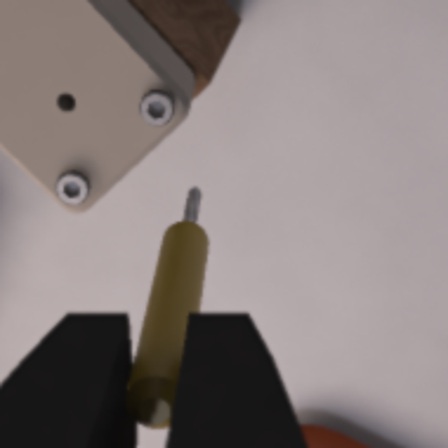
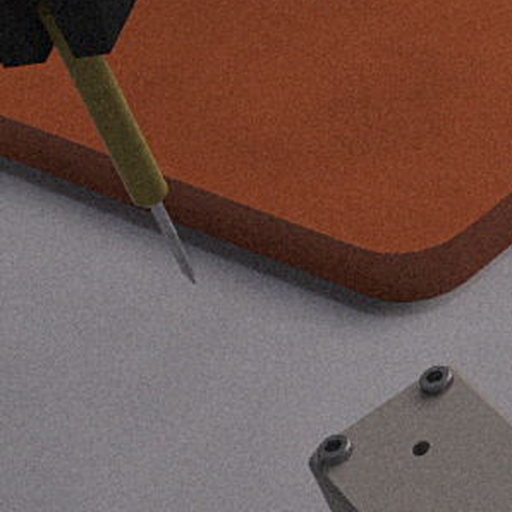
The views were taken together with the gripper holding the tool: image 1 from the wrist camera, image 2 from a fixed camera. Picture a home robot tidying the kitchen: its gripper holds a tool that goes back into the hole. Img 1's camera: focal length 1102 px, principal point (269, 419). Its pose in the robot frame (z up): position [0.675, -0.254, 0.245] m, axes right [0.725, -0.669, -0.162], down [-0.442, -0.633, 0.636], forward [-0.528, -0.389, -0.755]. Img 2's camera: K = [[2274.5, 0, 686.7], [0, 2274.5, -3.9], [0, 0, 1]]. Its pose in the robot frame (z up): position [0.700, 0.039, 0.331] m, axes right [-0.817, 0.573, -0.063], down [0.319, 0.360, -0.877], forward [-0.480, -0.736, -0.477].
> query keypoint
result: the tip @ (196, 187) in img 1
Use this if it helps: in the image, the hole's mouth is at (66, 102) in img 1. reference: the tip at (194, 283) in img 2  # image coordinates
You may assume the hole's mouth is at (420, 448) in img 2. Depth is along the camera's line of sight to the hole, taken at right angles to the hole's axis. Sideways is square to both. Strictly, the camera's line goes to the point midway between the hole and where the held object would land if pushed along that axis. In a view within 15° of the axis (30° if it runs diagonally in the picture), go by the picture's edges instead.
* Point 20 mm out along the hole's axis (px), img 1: (48, 134)
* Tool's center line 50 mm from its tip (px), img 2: (86, 66)
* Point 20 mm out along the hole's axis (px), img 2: (386, 374)
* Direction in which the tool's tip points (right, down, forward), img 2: [0.23, 0.79, 0.57]
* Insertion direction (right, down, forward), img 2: [0.24, 0.79, 0.57]
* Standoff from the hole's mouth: 47.5 mm
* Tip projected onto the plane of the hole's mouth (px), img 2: (285, 462)
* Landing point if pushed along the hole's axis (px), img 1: (210, 100)

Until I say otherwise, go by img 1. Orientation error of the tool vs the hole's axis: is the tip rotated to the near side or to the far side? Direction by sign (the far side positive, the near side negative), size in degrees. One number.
0

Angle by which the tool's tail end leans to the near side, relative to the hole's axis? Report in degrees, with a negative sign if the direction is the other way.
0

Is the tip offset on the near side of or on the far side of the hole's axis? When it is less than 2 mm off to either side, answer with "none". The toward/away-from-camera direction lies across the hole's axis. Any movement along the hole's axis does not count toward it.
Near side

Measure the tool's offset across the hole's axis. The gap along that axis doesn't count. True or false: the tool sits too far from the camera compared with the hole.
False
